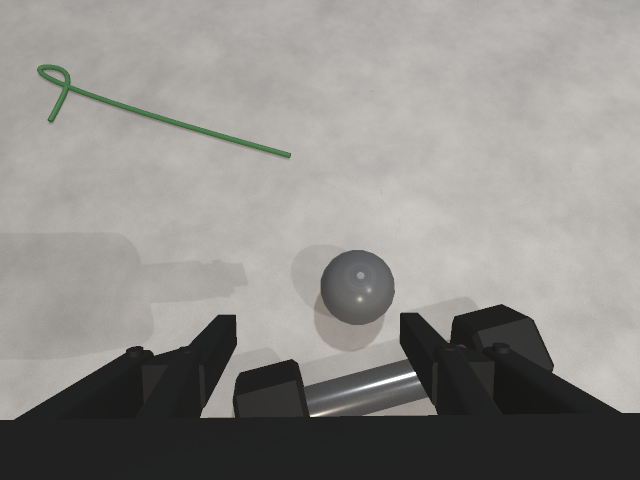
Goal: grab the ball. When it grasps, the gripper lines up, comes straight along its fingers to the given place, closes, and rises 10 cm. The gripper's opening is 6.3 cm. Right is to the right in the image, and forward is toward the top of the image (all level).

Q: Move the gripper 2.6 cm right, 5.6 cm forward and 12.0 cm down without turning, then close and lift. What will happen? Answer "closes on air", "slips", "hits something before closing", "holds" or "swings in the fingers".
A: holds
